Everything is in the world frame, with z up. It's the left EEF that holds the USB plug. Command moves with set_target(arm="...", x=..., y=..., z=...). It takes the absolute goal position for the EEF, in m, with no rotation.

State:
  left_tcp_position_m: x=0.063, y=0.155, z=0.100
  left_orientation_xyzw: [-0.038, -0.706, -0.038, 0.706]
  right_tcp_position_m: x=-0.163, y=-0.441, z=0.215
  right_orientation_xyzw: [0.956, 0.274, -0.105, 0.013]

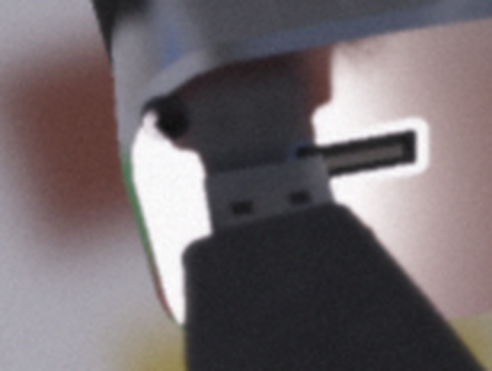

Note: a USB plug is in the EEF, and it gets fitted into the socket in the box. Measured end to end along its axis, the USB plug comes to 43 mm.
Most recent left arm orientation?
[-0.038, -0.706, -0.038, 0.706]
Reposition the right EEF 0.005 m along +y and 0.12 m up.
set_target(arm="right", x=-0.163, y=-0.436, z=0.335)
